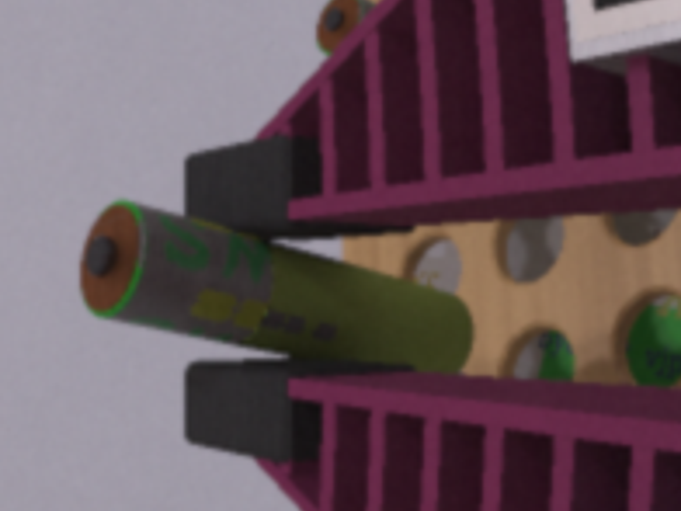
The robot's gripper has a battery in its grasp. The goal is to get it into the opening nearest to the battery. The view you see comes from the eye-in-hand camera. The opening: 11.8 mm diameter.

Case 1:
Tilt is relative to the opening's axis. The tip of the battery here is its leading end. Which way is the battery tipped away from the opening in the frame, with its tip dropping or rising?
rising

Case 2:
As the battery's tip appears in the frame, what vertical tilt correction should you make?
Tip tilted down

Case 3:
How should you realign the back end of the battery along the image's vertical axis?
Tilt it up

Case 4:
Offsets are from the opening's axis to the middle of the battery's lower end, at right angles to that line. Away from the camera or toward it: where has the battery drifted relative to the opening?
Toward it

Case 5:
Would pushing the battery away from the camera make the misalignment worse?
No

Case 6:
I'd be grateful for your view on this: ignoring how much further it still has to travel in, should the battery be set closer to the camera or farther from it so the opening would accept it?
farther
